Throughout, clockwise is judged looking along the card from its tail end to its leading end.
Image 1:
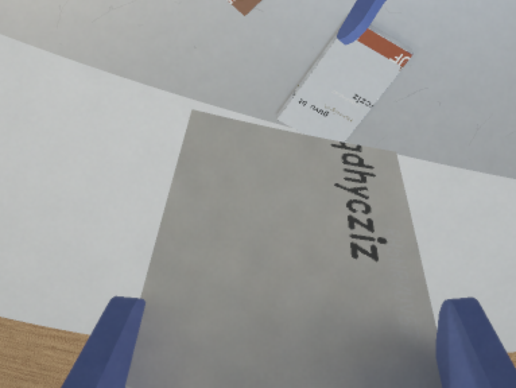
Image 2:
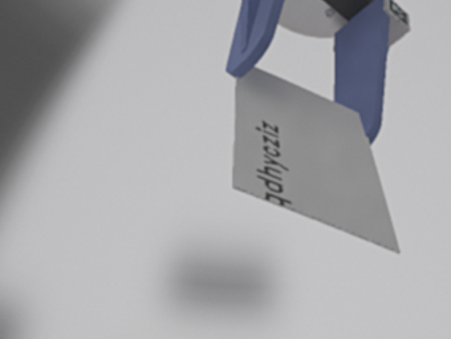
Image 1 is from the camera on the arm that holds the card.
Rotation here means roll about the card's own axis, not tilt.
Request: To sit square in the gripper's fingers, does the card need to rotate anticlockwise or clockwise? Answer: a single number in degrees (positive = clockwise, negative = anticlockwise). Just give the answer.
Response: -14
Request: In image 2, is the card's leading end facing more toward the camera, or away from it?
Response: toward
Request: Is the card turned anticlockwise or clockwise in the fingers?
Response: clockwise
